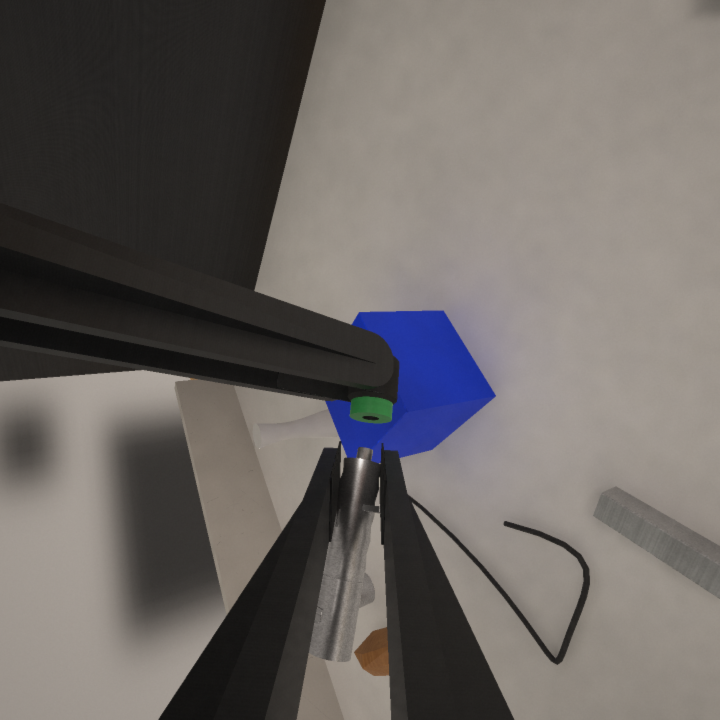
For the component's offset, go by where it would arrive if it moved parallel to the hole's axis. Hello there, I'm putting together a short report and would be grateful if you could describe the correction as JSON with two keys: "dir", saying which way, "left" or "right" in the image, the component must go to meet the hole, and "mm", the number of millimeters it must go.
{"dir": "right", "mm": 1}
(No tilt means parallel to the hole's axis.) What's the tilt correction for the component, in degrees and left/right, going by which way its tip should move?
5° left
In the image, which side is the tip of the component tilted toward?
Right
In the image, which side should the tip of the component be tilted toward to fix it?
Left
